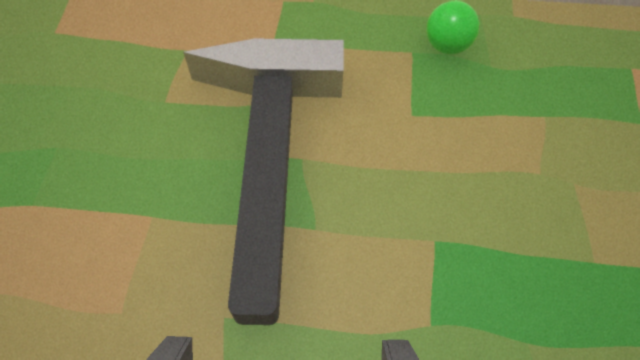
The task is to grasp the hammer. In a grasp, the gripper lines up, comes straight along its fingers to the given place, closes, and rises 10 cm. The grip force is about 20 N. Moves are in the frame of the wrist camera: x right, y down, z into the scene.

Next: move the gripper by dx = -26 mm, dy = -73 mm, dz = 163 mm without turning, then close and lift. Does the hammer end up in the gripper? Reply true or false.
false

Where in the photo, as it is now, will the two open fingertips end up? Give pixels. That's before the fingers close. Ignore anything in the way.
(217, 153) and (310, 154)

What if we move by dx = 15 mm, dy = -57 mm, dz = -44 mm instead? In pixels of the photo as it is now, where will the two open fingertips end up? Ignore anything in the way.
(210, 175) and (469, 179)

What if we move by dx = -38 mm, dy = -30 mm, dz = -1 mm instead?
(74, 259) and (264, 262)
